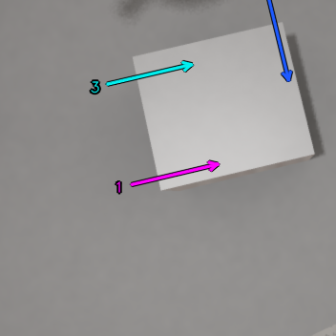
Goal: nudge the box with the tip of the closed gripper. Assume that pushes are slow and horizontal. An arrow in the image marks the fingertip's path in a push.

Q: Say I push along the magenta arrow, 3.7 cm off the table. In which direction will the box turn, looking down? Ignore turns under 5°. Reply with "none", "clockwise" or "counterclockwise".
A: counterclockwise
